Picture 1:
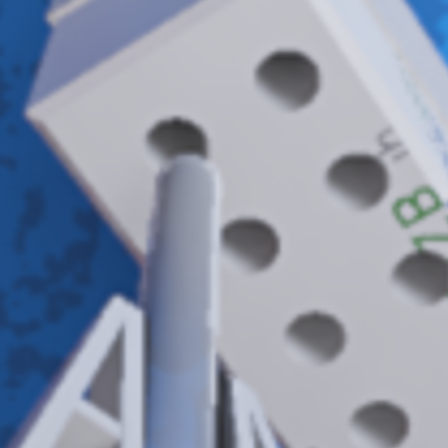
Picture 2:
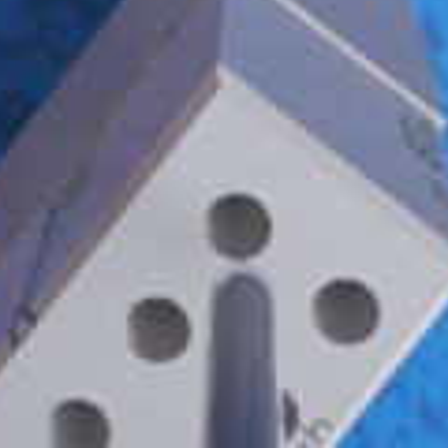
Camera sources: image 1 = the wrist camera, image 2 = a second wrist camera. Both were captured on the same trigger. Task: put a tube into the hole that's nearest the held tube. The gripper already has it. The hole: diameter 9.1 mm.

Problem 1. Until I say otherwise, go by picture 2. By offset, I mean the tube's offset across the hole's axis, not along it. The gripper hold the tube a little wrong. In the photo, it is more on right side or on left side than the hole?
Right side

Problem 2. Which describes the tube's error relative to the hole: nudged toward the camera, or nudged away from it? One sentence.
It's nudged away from the camera.
